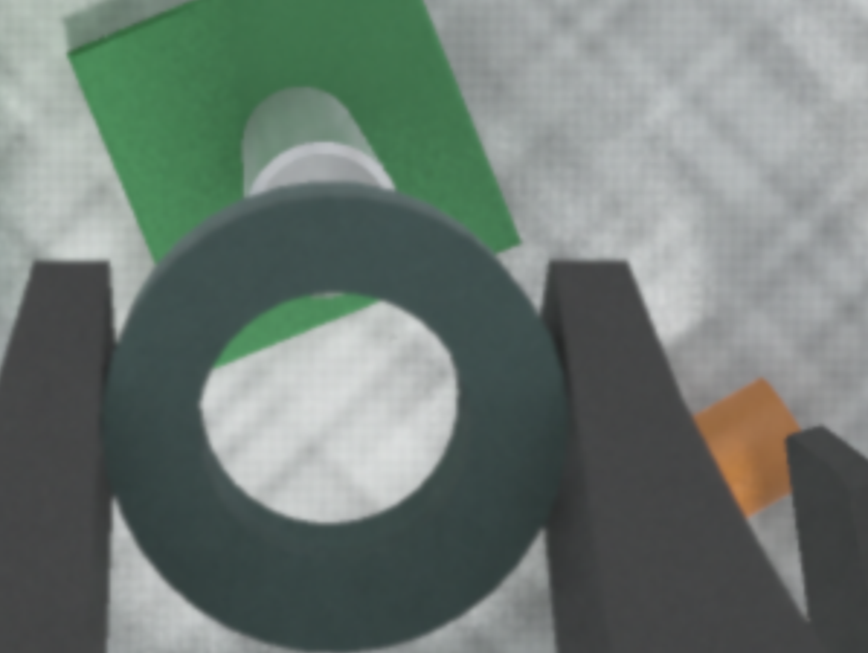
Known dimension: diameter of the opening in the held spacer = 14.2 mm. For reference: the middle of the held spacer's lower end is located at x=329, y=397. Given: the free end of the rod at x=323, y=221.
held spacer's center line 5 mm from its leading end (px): x=333, y=418
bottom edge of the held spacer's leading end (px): x=328, y=610
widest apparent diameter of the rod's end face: 137 px
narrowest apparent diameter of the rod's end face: 134 px
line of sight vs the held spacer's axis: 13°
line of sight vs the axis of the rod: 8°
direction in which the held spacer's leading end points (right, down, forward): [0.00, -0.09, 1.00]
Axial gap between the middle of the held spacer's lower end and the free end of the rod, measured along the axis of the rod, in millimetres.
Hard to tell when looking along the axis: probably 41 to 58 mm. A look from the side would help.
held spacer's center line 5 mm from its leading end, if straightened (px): x=333, y=418
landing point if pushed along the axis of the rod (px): x=302, y=262
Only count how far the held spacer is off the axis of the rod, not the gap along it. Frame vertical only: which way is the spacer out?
Toward the bottom
